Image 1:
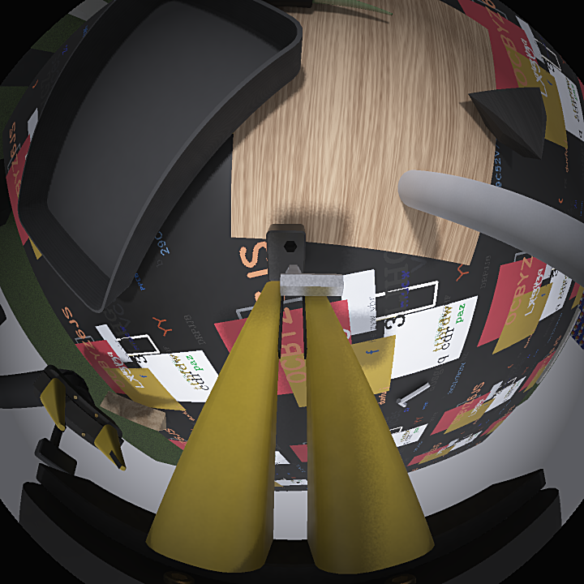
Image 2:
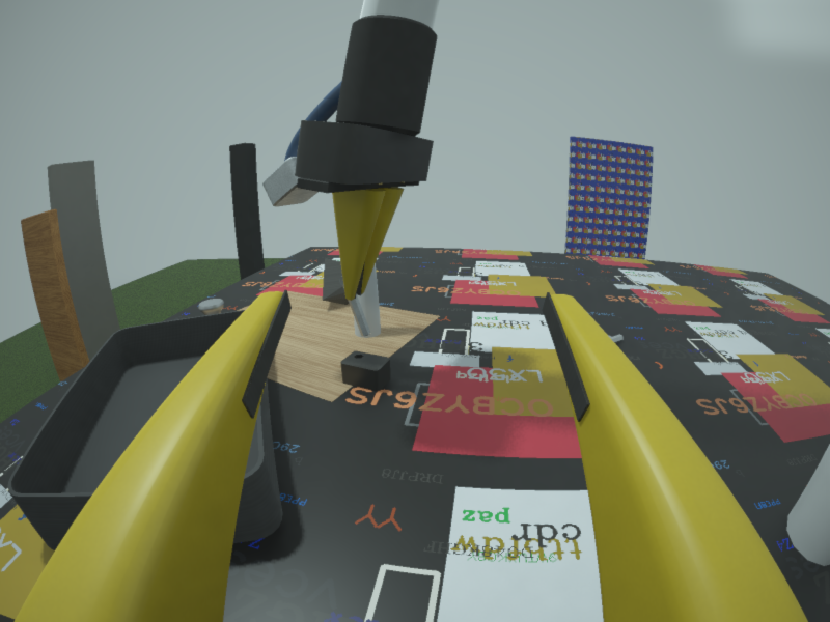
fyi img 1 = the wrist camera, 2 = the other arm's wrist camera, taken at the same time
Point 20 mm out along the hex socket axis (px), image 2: (357, 333)
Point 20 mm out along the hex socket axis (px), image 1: (289, 258)
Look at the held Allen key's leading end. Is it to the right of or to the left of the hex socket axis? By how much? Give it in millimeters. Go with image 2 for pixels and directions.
Right, 7.4 mm
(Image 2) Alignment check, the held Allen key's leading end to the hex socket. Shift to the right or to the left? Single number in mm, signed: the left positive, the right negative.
7.4
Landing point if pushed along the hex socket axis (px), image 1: (293, 258)
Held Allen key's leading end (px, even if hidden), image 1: (293, 271)
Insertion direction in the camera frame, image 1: [0.01, -0.50, 0.87]
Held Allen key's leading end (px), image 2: (366, 334)
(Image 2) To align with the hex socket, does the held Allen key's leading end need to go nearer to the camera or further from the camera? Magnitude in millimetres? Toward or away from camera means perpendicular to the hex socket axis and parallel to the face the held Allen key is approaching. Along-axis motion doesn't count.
Further, 2.3 mm
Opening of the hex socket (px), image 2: (358, 356)
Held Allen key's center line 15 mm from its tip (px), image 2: (359, 317)
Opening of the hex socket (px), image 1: (290, 246)
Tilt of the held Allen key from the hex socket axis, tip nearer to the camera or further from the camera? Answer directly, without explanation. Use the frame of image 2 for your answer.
Nearer
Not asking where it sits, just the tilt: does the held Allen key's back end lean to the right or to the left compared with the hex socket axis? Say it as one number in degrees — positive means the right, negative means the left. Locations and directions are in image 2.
-16.5
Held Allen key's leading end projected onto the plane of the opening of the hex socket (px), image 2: (367, 356)
